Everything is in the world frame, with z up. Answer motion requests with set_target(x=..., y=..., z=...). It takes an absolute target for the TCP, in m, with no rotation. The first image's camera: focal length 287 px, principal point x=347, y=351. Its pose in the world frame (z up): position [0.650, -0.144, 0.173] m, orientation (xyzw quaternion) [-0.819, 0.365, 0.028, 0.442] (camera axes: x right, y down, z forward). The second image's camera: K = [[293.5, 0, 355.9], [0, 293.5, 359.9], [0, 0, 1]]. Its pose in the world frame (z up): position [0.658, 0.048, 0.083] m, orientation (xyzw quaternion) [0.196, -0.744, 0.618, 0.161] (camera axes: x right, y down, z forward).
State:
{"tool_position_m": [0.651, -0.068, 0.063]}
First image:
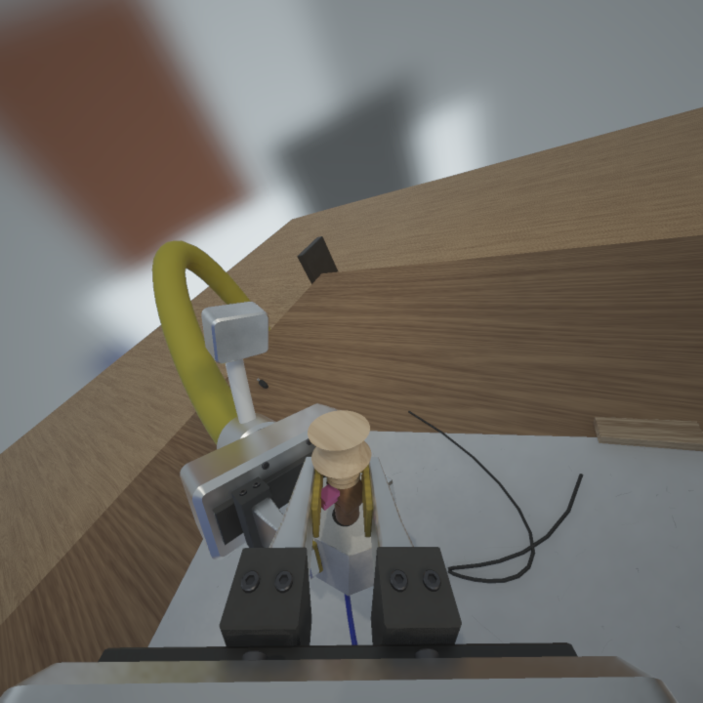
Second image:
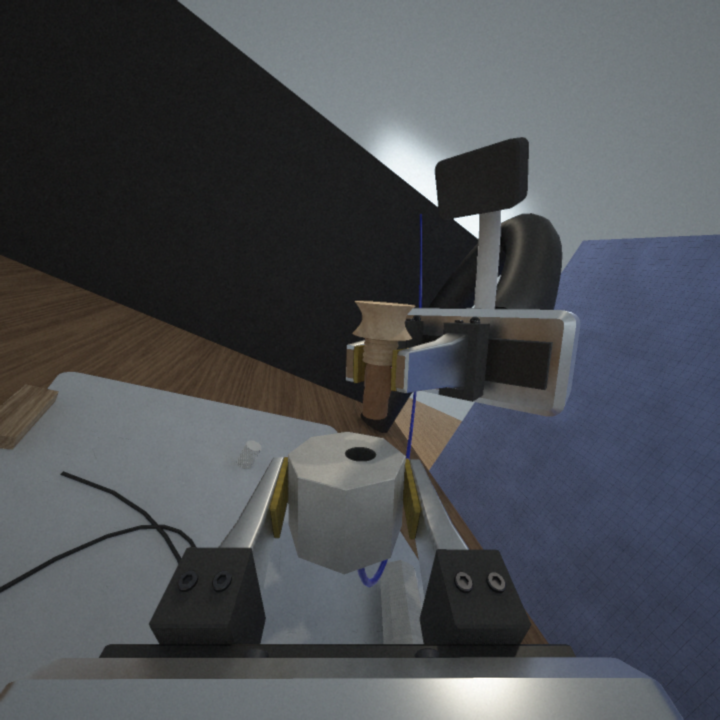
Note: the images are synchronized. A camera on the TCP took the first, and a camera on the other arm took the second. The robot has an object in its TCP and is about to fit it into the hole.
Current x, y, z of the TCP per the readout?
[0.651, -0.068, 0.063]
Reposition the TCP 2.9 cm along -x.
set_target(x=0.622, y=-0.068, z=0.063)
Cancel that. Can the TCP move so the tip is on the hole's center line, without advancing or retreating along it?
set_target(x=0.655, y=-0.059, z=0.061)
